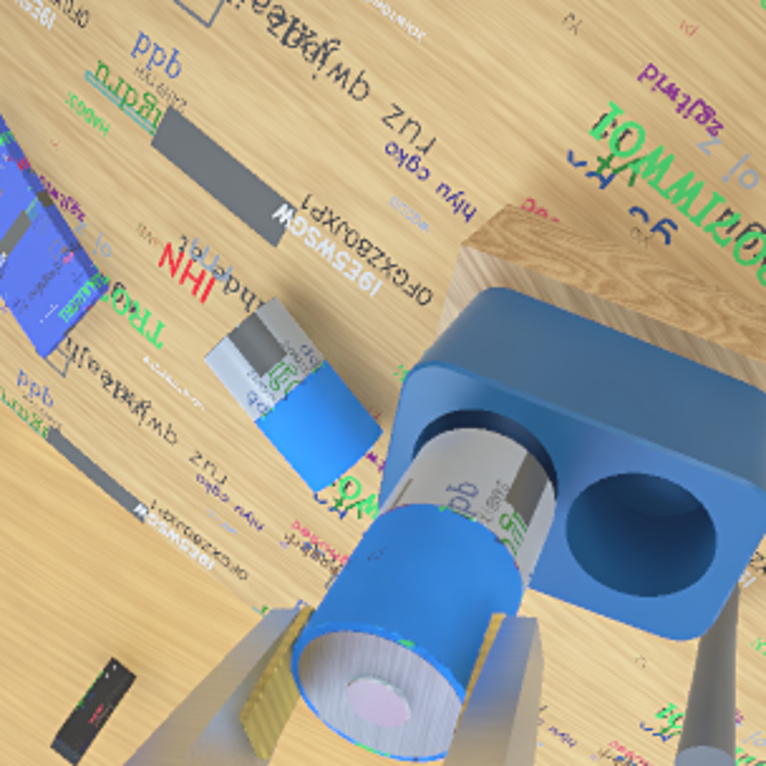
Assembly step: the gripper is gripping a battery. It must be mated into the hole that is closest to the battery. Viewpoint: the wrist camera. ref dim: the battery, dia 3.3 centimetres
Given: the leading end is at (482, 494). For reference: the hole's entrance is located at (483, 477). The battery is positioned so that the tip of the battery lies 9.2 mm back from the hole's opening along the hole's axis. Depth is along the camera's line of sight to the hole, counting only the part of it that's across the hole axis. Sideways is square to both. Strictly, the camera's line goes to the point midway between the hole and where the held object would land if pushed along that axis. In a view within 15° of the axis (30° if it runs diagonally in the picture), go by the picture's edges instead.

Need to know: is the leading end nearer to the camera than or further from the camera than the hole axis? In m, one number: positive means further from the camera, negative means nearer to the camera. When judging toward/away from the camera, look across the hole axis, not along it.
-0.0029
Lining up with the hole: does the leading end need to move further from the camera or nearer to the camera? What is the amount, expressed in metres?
0.0029 m further
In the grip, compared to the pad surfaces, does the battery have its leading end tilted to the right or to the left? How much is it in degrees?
4° right
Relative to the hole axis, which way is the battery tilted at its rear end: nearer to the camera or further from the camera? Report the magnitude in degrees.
0°
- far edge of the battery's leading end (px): (455, 543)
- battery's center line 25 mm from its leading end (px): (445, 564)
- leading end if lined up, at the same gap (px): (471, 500)
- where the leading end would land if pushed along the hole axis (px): (494, 471)
